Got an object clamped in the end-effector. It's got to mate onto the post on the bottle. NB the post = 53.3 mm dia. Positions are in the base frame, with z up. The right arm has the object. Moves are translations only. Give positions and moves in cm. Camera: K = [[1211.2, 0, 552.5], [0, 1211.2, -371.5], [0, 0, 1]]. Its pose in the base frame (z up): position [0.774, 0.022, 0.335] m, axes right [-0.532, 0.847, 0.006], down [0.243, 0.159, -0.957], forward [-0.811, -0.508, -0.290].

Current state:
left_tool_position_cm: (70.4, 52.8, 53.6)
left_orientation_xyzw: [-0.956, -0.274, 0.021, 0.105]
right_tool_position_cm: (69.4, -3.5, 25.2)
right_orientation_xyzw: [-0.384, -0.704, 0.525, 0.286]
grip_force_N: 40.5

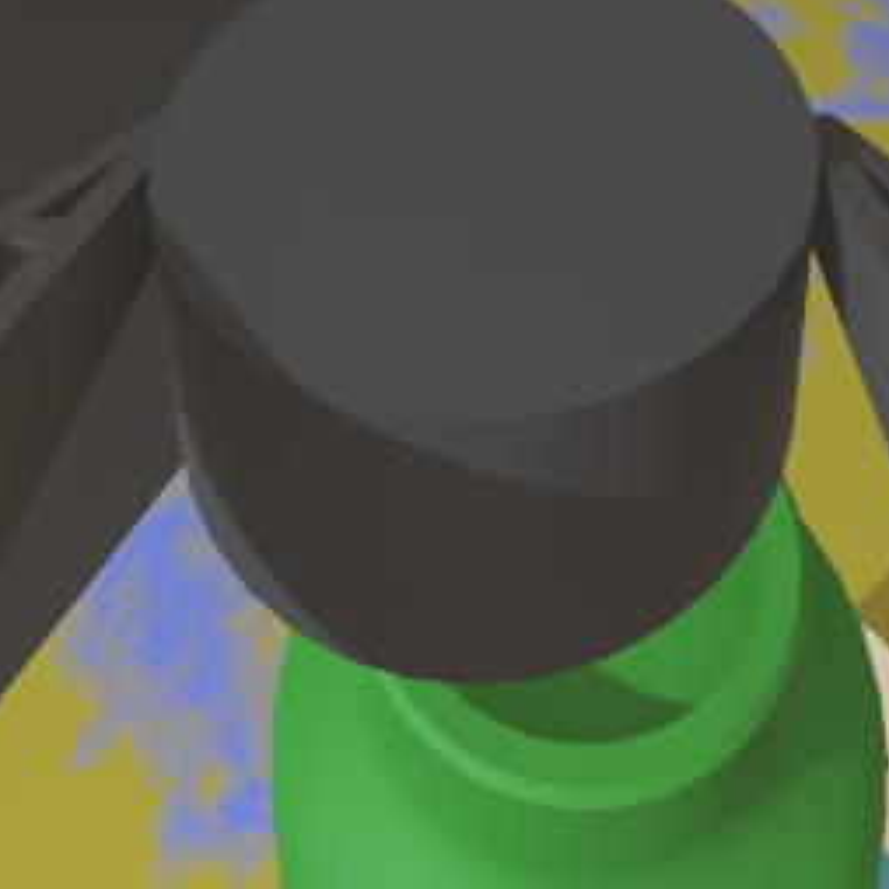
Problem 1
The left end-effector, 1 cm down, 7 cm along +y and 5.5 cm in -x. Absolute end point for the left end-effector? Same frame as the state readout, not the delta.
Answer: (64.9, 59.8, 52.6)
